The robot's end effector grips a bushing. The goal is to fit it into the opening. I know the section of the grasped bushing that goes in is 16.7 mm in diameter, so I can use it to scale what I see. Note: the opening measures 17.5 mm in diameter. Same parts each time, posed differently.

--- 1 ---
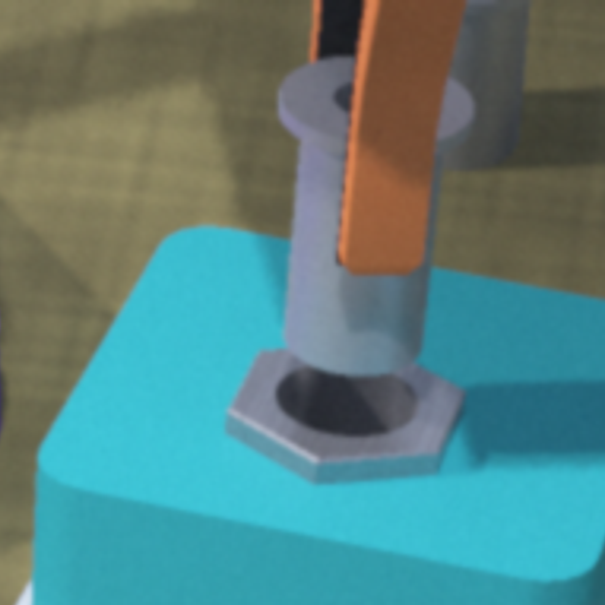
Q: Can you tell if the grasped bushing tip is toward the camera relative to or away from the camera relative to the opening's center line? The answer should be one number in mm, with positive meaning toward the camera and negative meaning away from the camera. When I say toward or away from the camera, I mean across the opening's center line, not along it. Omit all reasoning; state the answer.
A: 0.0

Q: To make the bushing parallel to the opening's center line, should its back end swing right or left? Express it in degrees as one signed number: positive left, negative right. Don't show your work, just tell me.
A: 0
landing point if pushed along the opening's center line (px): [347, 398]

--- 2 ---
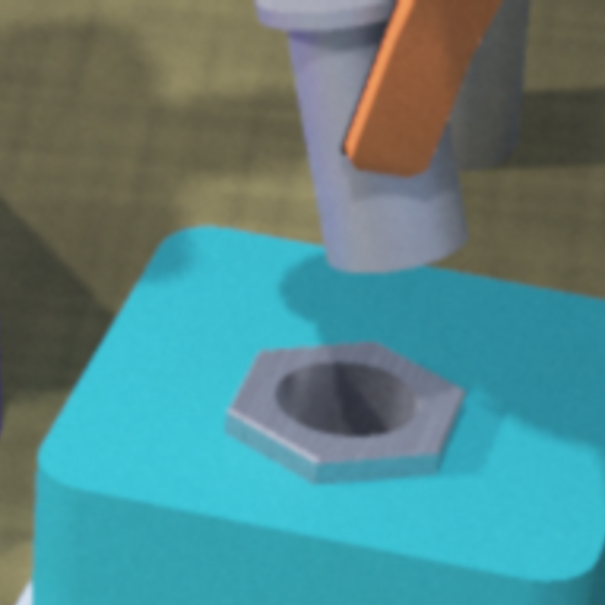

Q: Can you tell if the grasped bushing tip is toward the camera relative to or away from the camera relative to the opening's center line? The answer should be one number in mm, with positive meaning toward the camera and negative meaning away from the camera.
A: 4.9

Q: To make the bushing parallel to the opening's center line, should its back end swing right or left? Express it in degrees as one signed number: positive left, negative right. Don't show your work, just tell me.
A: -15
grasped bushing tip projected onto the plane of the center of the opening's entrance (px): [379, 423]

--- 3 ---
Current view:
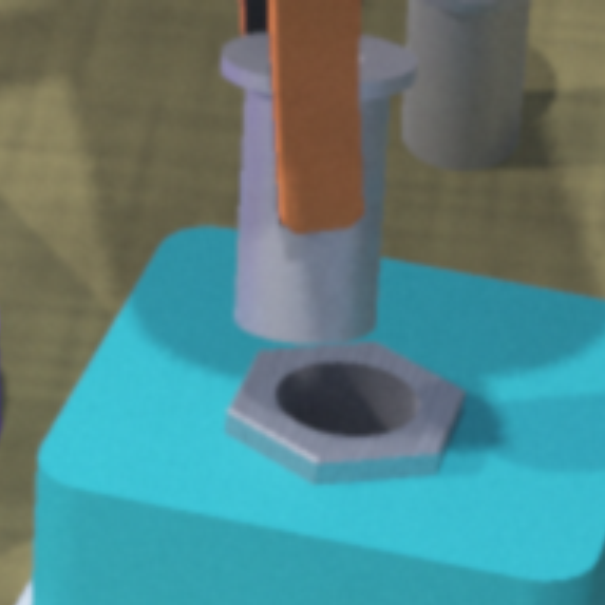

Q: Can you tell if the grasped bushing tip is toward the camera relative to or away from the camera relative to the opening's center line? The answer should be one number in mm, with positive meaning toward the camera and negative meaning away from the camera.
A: 5.8

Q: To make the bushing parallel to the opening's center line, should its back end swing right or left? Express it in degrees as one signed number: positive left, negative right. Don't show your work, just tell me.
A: -2
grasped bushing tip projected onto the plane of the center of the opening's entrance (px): [296, 418]

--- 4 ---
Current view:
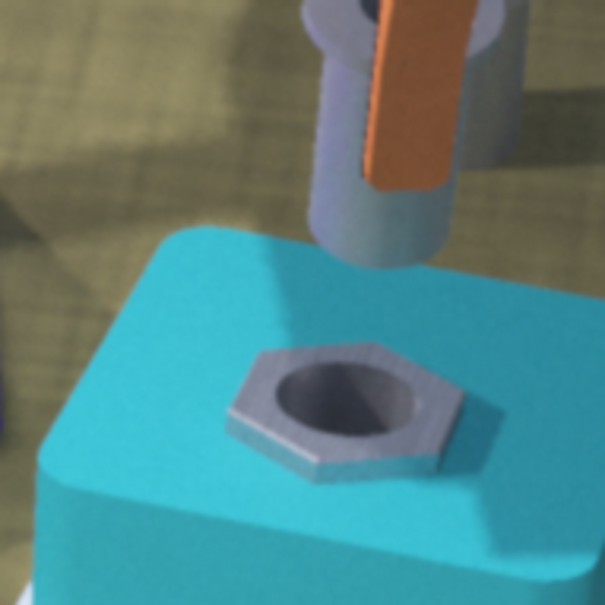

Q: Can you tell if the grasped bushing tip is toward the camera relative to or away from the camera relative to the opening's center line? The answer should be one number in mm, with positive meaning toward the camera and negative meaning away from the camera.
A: -0.9
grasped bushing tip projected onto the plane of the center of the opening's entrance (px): [361, 396]
